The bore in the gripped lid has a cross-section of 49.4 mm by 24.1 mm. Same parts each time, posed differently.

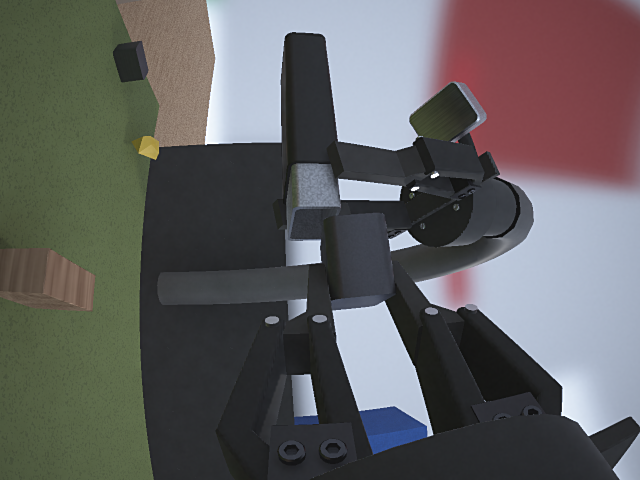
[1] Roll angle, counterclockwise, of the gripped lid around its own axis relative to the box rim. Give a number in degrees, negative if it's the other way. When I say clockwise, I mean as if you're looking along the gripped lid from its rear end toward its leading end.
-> 7

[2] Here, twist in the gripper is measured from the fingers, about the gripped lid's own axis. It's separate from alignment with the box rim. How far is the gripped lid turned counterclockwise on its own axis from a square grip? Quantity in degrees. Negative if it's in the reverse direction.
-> 0

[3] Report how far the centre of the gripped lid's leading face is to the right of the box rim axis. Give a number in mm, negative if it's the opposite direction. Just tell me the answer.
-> 18.1

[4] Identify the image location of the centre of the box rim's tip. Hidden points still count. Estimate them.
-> [311, 225]

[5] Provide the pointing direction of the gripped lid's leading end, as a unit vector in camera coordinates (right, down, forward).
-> [-0.09, -0.95, 0.28]

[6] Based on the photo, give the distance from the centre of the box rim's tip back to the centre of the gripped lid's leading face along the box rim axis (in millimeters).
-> 10.0 mm

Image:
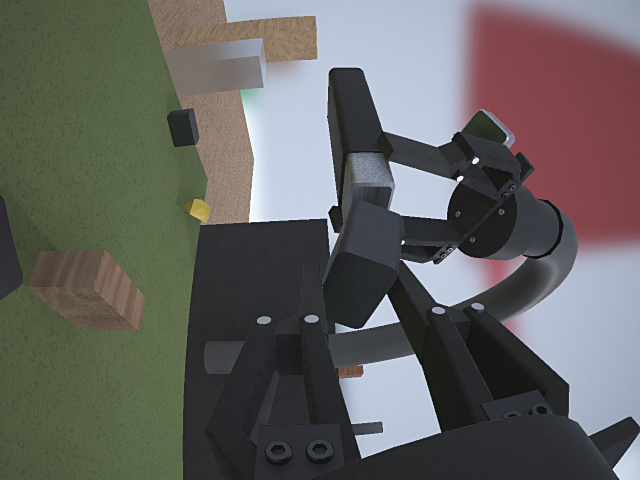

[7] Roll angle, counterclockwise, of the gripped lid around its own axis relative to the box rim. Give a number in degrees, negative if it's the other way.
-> -12

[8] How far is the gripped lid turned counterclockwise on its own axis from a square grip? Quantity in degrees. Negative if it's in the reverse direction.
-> -13

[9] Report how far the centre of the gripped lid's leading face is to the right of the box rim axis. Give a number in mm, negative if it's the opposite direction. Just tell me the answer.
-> -5.2

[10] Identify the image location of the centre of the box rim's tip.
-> [368, 213]

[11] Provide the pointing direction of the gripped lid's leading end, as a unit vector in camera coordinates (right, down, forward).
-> [0.24, -0.68, 0.69]

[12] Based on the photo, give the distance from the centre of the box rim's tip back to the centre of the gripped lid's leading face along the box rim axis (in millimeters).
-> 19.9 mm

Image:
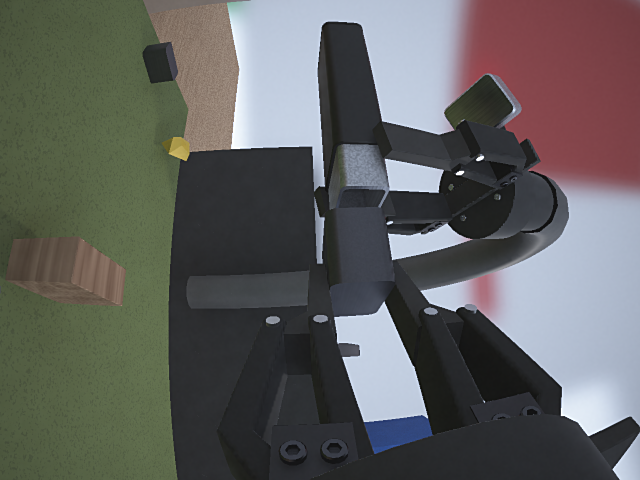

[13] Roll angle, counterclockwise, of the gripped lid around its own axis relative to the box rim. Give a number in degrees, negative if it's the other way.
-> 3

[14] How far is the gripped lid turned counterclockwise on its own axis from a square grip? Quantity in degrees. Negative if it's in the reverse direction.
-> 0

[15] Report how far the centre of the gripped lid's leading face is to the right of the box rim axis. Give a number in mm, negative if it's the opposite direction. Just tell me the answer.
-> -4.8

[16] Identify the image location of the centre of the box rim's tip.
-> [357, 209]

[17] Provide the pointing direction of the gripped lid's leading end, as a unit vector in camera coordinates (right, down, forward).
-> [-0.06, -0.89, 0.45]

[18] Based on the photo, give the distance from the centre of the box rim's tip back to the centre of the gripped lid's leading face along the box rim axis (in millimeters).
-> 13.3 mm
